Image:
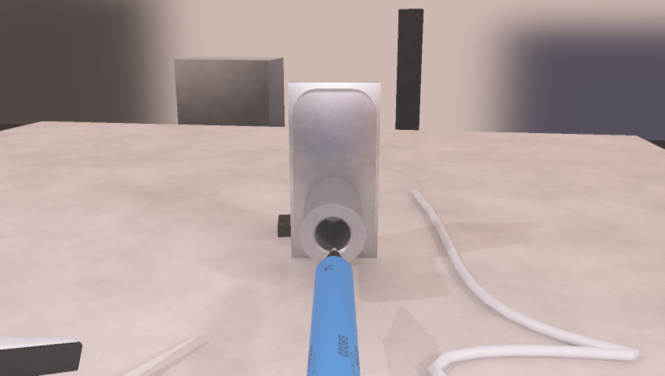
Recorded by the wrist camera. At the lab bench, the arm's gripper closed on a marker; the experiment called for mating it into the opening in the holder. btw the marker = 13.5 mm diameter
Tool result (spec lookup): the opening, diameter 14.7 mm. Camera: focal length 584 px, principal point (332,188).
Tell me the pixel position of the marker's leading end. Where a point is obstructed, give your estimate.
(334,249)

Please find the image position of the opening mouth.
(332,235)

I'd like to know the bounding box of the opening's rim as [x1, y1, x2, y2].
[315, 218, 350, 252]

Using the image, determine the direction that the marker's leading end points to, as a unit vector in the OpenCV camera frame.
[0.00, -0.26, 0.97]

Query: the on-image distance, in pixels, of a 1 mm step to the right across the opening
2.4

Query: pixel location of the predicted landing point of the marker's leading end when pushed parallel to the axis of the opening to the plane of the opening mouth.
(334,242)

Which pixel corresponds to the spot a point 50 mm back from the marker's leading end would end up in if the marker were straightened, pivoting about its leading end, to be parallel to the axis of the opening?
(334,306)

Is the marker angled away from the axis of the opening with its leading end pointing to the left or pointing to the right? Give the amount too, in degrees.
0°

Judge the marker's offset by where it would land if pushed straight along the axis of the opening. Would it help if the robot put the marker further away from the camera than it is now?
No

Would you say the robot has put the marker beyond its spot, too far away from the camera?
Yes

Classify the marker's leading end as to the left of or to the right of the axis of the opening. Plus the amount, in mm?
right, 0.6 mm

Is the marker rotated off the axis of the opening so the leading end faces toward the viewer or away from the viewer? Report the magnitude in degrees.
0°
